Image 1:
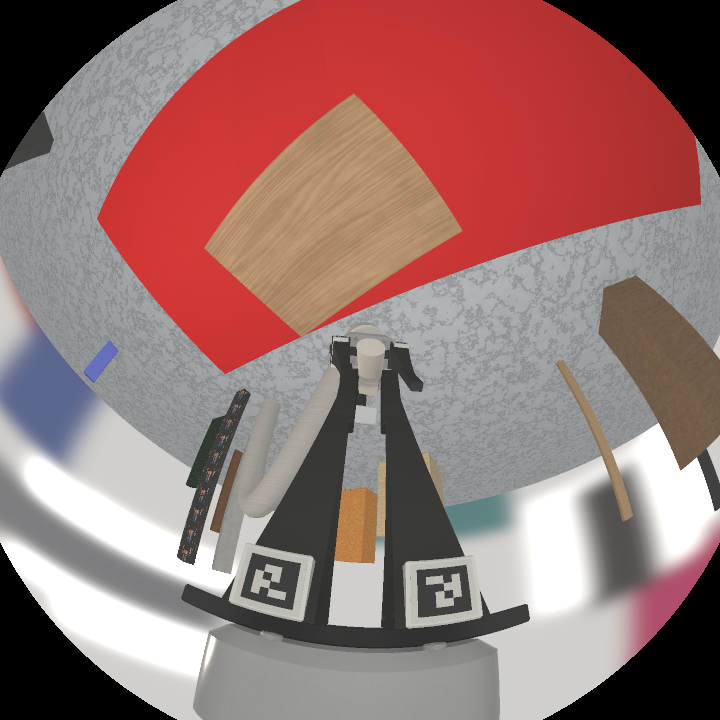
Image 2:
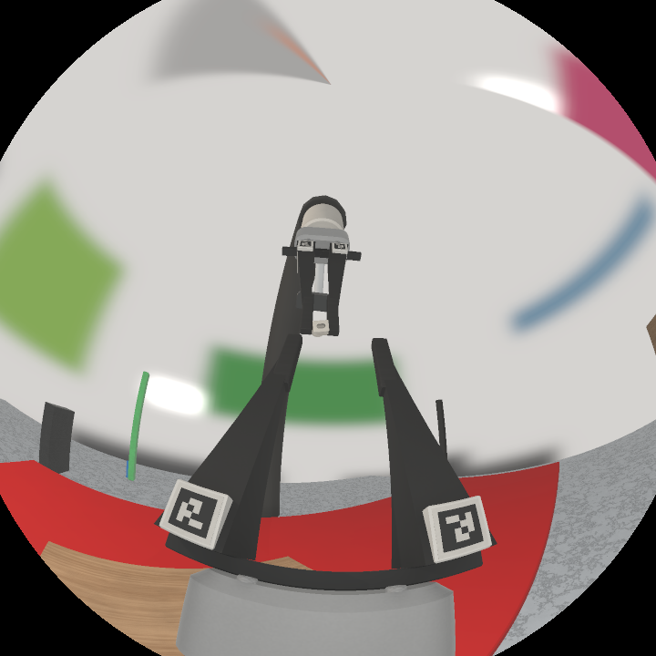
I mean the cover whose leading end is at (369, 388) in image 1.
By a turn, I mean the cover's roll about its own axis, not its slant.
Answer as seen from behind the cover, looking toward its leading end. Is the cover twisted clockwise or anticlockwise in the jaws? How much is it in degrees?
8° clockwise

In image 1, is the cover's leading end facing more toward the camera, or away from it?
Away

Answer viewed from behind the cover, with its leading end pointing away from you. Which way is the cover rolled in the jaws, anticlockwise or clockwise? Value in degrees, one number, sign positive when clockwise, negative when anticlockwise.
8

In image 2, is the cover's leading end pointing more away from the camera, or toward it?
Toward
